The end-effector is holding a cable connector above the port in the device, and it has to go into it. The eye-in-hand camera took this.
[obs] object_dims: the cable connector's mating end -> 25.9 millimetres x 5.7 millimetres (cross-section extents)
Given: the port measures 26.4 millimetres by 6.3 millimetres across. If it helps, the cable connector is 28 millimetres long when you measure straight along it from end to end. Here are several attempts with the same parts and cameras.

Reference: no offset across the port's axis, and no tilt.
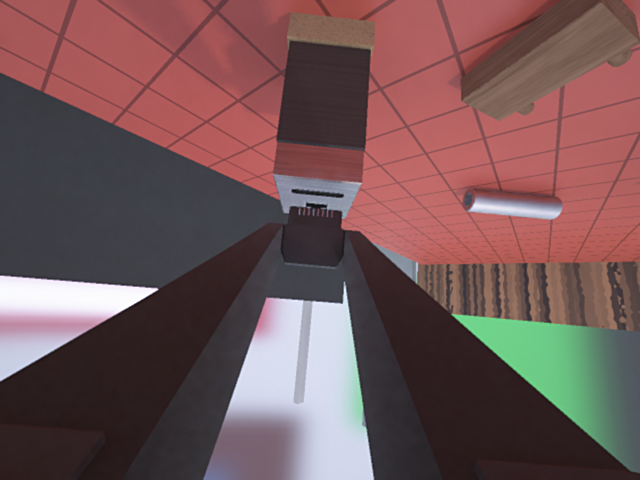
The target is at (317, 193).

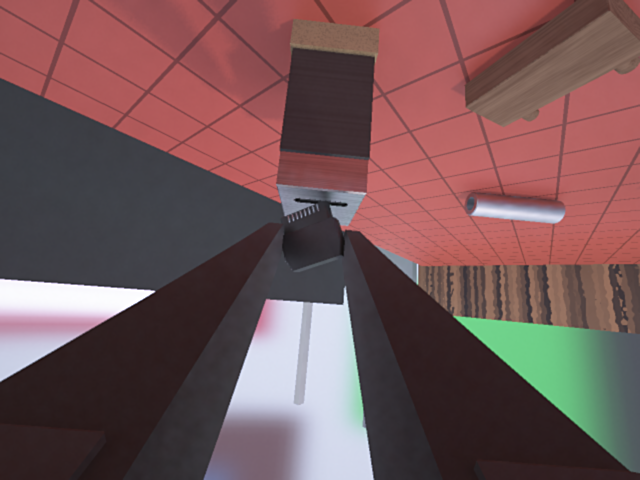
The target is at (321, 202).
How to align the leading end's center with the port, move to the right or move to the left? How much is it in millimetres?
7.8 mm right
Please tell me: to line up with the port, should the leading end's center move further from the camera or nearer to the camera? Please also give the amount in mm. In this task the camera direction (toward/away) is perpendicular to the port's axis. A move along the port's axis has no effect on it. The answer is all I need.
1.9 mm nearer
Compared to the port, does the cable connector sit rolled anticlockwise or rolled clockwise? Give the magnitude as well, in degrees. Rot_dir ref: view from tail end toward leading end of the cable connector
23° anticlockwise
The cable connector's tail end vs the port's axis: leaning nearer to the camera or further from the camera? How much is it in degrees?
5° nearer
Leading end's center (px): (304, 210)
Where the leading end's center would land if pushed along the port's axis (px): (305, 202)
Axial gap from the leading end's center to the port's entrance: 4.5 mm

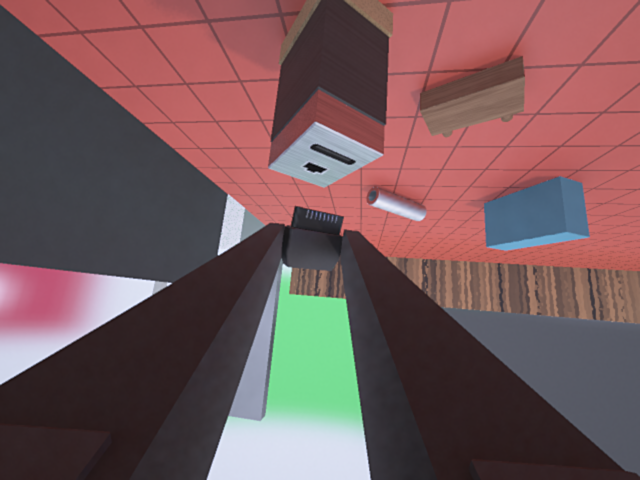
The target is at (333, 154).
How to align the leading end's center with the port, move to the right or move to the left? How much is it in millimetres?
4.1 mm right
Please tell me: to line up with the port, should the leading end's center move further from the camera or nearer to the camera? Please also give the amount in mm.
1.9 mm further
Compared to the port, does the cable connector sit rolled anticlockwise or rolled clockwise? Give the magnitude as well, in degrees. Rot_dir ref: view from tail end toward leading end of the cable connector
1° anticlockwise
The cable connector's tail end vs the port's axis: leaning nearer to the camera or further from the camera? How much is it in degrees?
20° further
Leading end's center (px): (320, 211)
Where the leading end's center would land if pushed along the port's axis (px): (325, 152)
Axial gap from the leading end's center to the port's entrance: 30.8 mm
